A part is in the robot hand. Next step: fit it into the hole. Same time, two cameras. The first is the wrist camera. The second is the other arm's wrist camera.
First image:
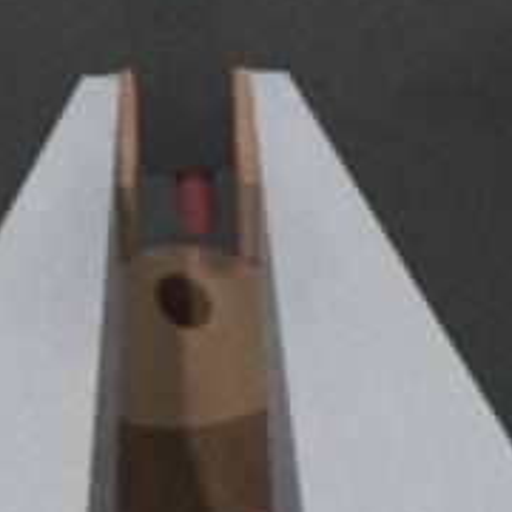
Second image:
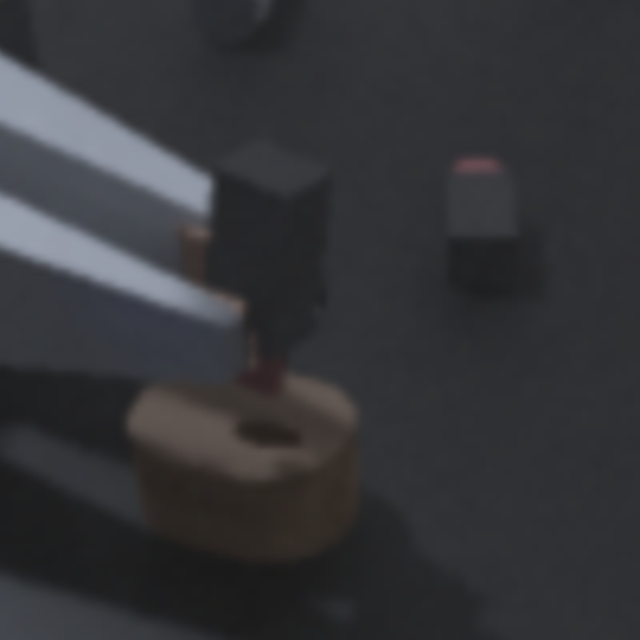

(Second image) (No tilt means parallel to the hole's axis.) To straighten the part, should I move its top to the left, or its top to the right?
Top to the left
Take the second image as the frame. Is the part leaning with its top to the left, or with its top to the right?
Top to the right
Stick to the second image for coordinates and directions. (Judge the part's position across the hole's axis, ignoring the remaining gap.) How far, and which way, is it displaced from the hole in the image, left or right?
1 mm left
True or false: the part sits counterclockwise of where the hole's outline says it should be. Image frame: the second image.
False.
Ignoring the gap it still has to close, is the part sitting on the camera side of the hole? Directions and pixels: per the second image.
Yes
